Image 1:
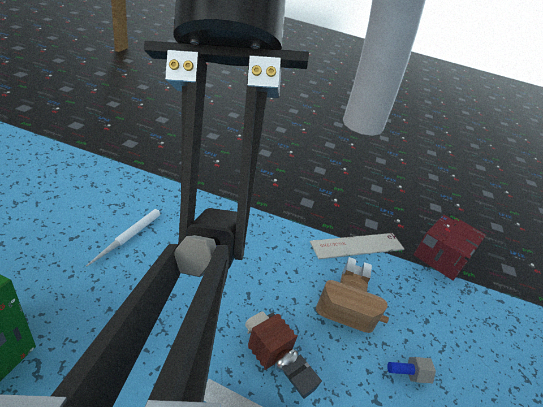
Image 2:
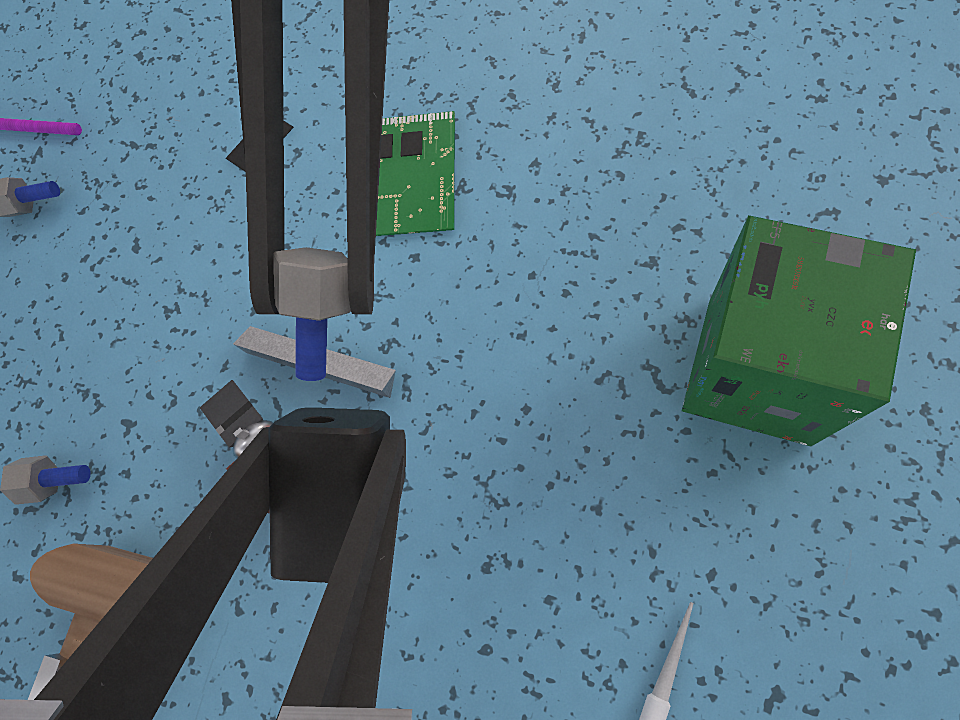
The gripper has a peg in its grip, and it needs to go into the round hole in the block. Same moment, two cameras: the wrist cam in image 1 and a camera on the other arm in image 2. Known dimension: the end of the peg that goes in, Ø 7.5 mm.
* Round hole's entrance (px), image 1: [213, 243]
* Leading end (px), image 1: [212, 251]
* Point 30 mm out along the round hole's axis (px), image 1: [199, 264]
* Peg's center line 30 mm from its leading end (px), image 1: [193, 256]
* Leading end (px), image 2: [310, 374]
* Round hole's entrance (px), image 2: [318, 419]
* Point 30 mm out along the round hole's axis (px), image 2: [318, 301]
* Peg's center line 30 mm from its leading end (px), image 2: [312, 259]
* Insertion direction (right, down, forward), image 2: [-0.03, 0.99, 0.13]
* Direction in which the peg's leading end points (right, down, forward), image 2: [-0.11, 0.92, 0.37]
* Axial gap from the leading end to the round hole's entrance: 11 mm
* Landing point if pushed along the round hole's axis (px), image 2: [310, 419]
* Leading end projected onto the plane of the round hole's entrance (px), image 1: [216, 243]
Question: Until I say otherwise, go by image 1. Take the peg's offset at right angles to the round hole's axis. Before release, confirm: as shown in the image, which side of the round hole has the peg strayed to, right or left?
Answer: Right
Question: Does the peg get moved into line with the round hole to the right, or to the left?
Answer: left
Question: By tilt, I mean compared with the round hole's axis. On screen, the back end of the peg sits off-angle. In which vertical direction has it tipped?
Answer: Up
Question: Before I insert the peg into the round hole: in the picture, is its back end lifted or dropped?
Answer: Lifted
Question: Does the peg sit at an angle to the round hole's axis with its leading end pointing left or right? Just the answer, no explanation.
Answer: Right
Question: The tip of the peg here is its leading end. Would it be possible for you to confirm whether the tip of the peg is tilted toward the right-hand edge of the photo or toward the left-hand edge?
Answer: It is tilted toward the right-hand edge.
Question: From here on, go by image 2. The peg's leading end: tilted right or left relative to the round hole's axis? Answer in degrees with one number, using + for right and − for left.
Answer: -1
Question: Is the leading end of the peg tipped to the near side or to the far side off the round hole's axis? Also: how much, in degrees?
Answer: Far side, 16°
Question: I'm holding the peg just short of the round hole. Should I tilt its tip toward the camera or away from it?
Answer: Toward the camera.
